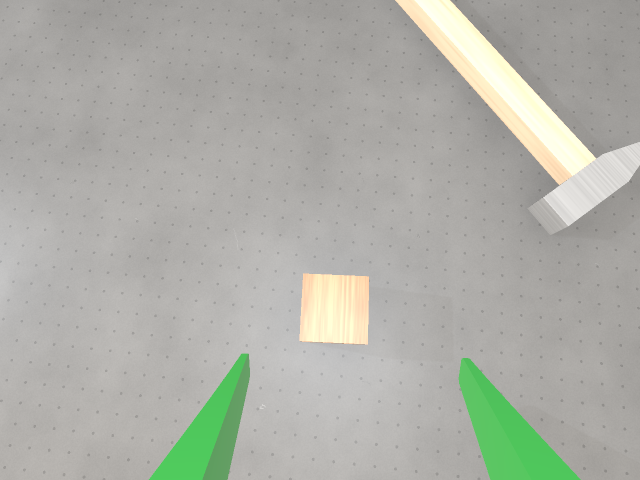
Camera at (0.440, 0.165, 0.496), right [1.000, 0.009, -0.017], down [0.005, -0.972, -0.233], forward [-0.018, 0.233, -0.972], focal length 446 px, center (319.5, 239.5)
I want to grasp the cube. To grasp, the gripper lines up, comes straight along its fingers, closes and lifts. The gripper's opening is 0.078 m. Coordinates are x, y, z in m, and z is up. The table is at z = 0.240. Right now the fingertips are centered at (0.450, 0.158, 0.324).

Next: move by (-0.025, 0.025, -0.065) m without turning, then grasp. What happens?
It's held firmly, and lifts cleanly.

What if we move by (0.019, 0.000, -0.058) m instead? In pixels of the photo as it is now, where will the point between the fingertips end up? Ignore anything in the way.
(385, 361)

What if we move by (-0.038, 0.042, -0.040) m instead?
(269, 272)

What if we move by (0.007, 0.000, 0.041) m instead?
(386, 372)

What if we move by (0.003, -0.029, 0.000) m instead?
(364, 450)

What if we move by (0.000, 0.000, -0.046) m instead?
(348, 362)

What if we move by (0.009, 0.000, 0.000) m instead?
(379, 366)

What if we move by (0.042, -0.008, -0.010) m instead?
(462, 388)

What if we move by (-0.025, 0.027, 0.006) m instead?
(288, 289)
